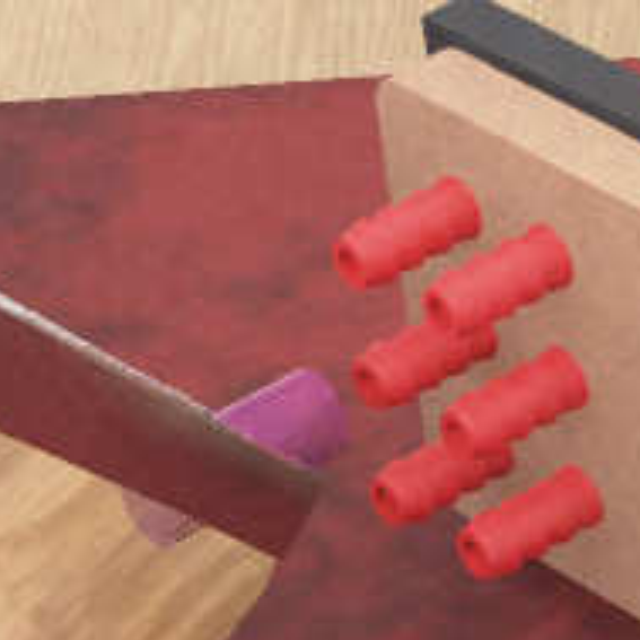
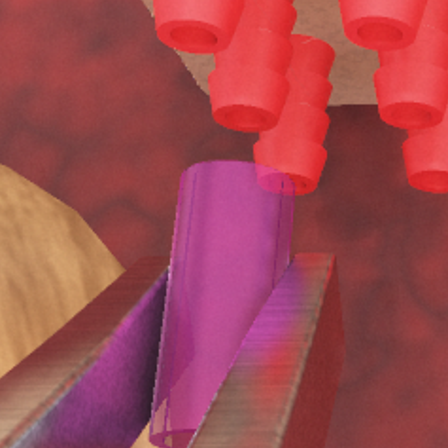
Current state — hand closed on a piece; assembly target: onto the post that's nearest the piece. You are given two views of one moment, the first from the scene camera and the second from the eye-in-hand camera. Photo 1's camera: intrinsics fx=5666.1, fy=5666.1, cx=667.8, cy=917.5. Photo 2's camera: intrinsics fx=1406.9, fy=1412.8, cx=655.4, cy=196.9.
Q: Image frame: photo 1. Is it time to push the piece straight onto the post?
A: Yes. It's lined up and straight, so slide it straight on.
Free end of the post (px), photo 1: (368, 386)
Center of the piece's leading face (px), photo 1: (323, 410)
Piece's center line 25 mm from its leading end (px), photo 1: (160, 497)
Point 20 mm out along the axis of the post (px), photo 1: (239, 454)
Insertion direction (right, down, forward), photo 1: [0.75, -0.46, 0.47]
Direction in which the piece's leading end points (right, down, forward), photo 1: [0.75, -0.46, 0.47]
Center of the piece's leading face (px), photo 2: (239, 180)
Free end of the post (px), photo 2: (245, 118)
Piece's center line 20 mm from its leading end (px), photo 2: (218, 370)
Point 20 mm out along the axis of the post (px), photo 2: (226, 301)
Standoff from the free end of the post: 7.1 mm
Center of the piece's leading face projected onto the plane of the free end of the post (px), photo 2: (245, 118)
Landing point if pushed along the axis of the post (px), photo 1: (368, 386)
